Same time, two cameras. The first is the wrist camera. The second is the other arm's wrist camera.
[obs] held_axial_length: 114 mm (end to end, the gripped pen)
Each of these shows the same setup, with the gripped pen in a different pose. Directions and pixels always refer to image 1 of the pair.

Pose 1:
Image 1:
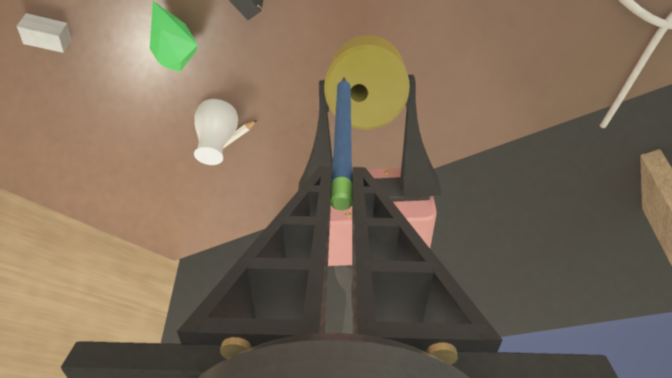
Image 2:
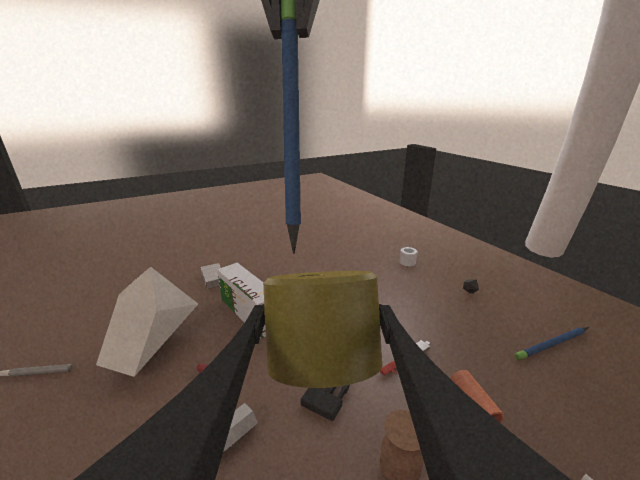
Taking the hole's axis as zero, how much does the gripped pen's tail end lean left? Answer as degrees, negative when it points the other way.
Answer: -3
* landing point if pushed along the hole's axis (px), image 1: (345, 73)

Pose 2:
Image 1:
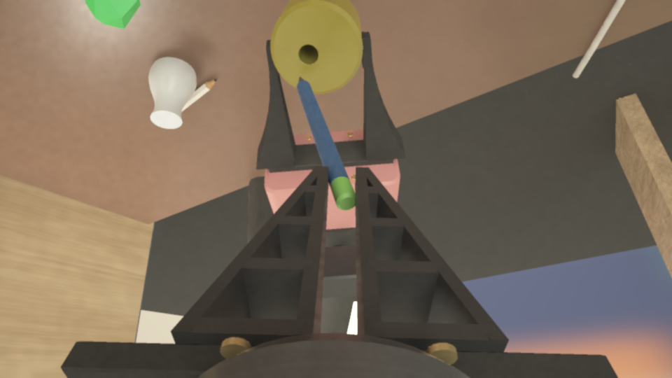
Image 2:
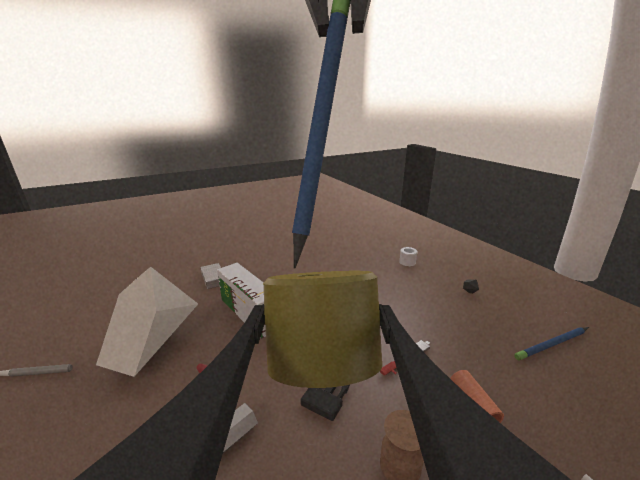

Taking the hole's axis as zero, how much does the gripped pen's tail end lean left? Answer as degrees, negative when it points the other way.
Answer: -13
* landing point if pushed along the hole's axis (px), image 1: (300, 75)

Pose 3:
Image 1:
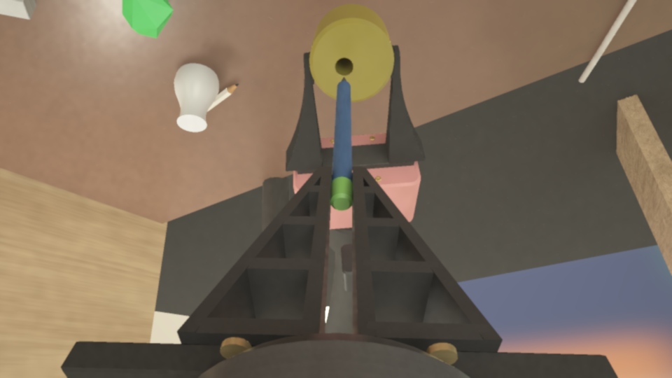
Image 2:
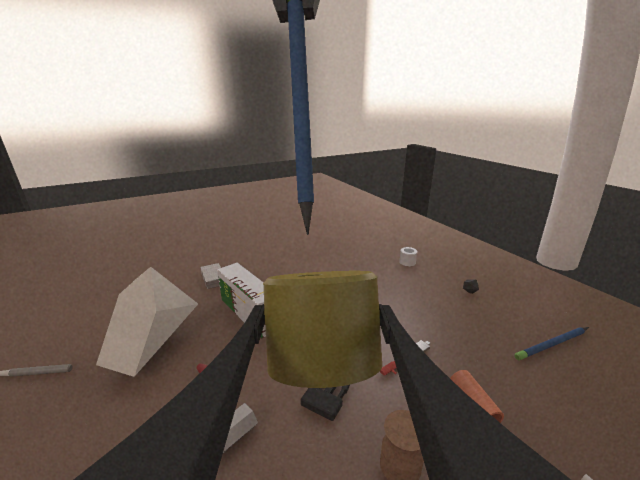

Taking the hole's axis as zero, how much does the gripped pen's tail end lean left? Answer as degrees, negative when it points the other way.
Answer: 0
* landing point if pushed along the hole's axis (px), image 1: (344, 67)

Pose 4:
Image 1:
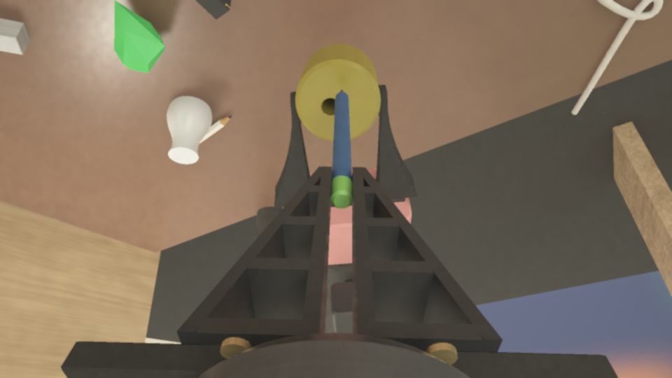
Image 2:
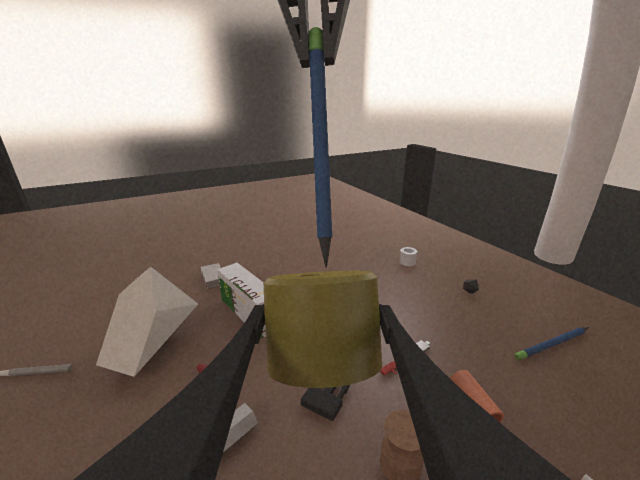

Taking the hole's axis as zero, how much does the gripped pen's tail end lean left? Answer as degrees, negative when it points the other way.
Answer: -1
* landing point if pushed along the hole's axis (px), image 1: (342, 88)

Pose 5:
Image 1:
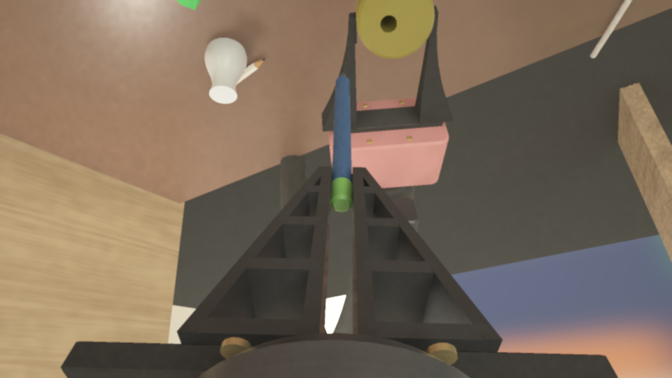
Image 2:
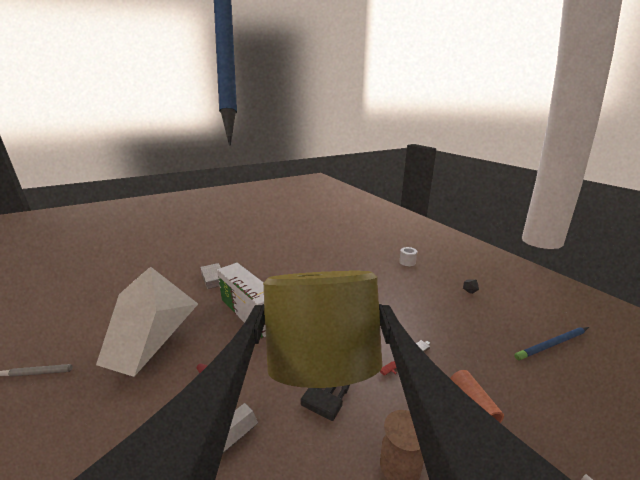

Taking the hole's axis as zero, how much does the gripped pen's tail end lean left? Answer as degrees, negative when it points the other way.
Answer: 0
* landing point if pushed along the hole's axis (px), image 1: (343, 41)
